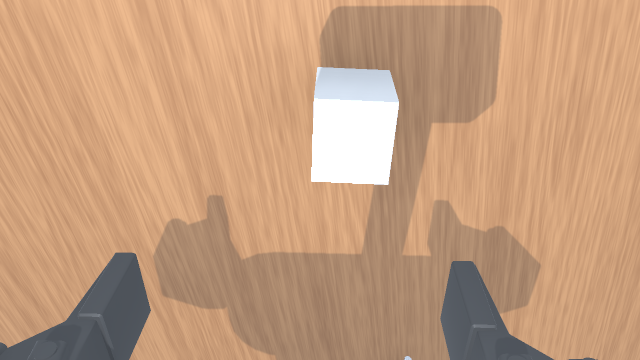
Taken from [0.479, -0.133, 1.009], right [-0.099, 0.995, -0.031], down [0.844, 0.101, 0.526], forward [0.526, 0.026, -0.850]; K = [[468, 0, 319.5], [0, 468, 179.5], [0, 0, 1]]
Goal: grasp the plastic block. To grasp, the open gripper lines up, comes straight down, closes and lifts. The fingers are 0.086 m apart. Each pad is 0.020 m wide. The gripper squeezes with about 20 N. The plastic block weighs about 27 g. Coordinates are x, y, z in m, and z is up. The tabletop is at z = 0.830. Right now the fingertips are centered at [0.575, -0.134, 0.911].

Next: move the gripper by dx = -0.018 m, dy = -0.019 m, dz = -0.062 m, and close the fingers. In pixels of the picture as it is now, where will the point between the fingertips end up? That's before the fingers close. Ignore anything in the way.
[259, 128]

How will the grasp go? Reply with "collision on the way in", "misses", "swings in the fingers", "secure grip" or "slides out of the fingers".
collision on the way in

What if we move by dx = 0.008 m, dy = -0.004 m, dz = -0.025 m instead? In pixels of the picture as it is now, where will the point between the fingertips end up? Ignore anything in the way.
[287, 248]

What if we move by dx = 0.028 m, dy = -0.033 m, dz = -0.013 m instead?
[195, 310]
